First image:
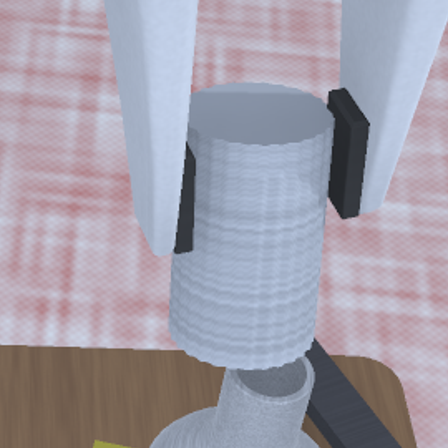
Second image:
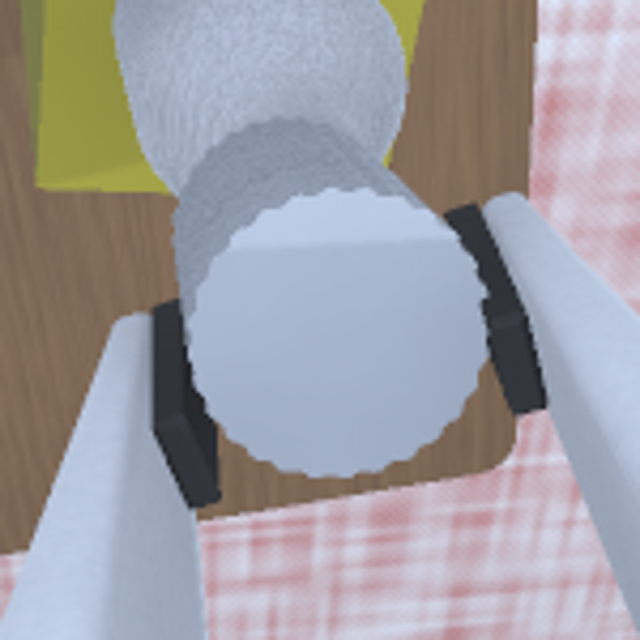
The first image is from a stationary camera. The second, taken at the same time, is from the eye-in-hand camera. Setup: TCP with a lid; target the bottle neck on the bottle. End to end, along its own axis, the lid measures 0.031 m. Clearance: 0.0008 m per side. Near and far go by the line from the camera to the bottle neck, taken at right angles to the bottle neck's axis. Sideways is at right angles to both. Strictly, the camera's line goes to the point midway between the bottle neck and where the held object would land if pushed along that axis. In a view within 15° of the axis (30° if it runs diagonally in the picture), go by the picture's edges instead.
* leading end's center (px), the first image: (240, 331)
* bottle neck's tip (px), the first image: (271, 369)
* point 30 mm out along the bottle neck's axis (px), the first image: (314, 201)
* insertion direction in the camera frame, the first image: [-0.01, 0.72, 0.70]
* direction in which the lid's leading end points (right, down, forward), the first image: [0.04, 0.88, 0.47]
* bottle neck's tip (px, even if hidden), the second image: (325, 217)
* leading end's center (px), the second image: (283, 228)
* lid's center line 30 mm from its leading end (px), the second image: (337, 336)
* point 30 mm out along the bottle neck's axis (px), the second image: (421, 424)
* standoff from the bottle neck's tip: 4.7 mm
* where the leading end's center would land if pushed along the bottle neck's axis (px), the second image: (273, 202)
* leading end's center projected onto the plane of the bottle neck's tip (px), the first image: (234, 355)

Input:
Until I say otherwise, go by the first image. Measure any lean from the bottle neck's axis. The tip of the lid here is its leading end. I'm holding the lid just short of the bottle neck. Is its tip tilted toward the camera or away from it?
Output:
Toward the camera.

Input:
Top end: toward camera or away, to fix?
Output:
toward

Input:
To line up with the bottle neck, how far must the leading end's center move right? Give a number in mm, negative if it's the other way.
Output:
4.9

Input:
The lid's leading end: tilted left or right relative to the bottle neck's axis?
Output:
right

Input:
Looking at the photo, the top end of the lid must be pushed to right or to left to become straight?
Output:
right

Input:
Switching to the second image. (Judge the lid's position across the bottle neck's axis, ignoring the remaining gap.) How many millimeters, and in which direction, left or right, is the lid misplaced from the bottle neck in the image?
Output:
3.5 mm, left

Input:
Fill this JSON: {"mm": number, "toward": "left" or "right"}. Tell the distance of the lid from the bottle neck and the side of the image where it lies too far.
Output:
{"mm": 3.5, "toward": "left"}
